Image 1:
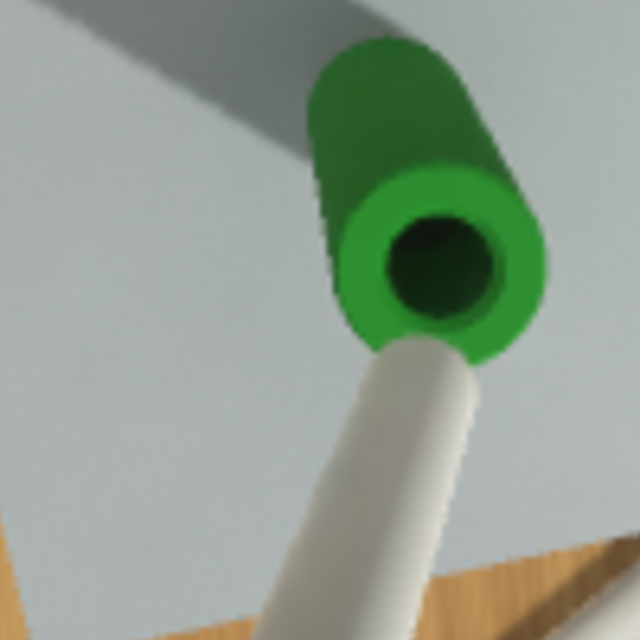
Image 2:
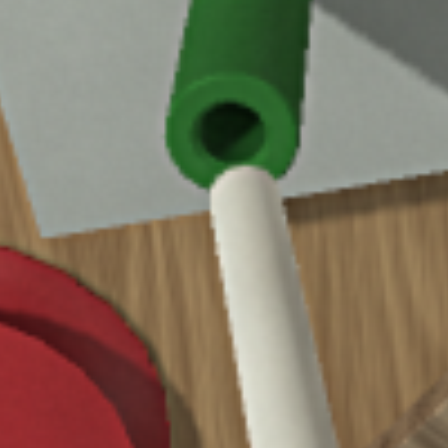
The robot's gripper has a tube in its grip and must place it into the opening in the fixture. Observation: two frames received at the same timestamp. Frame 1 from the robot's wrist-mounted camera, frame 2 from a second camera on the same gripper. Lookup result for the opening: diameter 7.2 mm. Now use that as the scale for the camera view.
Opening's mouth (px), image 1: (439, 268)
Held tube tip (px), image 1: (418, 392)
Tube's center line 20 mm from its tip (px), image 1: (385, 487)
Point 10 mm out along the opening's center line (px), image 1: (450, 301)
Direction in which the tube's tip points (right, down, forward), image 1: [0.16, -0.17, 0.97]
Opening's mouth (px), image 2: (231, 136)
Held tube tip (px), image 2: (245, 198)
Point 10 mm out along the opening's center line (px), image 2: (225, 180)
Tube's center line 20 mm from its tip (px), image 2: (265, 299)
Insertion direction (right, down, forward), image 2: [0.05, -0.53, 0.84]
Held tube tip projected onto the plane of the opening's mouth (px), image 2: (256, 108)
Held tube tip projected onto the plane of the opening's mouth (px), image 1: (400, 319)
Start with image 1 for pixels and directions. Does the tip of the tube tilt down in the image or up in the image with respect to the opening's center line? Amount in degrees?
0.9° up
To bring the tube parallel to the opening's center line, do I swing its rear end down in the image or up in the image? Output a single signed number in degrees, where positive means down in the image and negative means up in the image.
-0.9
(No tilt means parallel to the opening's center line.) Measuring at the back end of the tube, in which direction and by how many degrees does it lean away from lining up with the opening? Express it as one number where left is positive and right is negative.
+8.7°
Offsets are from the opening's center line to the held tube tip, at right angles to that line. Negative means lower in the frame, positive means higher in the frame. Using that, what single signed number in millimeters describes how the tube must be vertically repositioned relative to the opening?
+3.4 mm
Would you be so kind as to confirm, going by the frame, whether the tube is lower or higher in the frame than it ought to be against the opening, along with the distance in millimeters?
Lower, 3.4 mm
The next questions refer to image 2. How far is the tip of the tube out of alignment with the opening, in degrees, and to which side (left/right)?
8.5 degrees, left
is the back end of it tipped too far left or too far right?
right
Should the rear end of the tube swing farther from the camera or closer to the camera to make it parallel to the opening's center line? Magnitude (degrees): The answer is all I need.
1.9° farther
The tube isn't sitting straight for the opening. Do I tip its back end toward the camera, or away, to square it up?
Away
